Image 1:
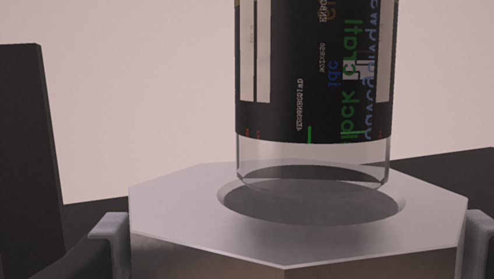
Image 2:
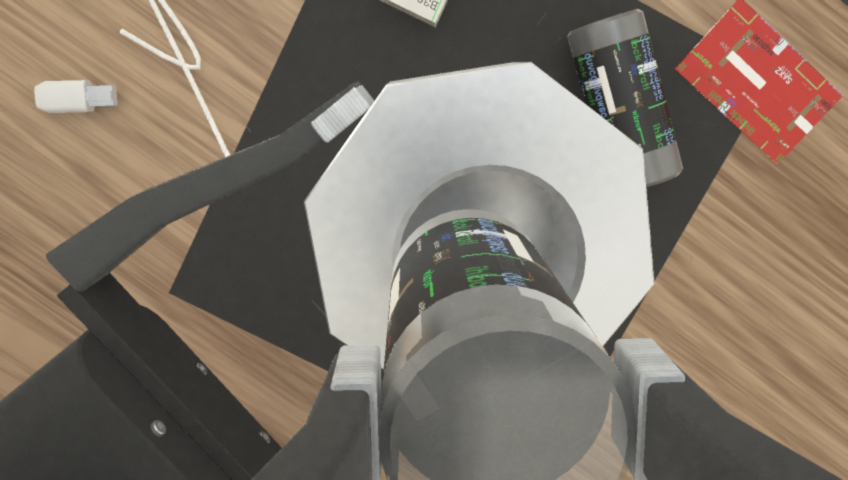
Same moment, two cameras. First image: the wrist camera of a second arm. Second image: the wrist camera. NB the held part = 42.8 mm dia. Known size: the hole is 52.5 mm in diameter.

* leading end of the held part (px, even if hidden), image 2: [467, 282]
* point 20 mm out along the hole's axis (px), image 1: [310, 128]
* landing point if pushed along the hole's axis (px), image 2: [465, 275]
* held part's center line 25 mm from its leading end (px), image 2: [474, 309]
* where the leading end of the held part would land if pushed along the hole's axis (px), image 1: [309, 201]
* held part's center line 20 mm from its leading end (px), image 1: [311, 109]
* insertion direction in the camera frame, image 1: [0.00, 0.98, 0.17]
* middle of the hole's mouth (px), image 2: [489, 261]
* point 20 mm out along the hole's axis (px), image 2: [496, 280]

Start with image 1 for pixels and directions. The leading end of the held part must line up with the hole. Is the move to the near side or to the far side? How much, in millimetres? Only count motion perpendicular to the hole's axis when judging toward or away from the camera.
8 mm to the far side

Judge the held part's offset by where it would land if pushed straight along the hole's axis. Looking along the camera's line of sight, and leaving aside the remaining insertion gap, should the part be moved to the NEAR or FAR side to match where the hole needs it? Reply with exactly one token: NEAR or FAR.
FAR
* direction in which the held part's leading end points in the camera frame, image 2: [-0.02, -0.23, 0.97]

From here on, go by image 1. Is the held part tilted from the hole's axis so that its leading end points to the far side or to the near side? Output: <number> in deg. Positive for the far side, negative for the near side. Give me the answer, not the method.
0
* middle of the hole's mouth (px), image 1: [308, 193]
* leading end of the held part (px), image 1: [310, 179]

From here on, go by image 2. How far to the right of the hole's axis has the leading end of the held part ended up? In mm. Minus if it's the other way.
-8

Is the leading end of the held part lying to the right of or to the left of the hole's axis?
left
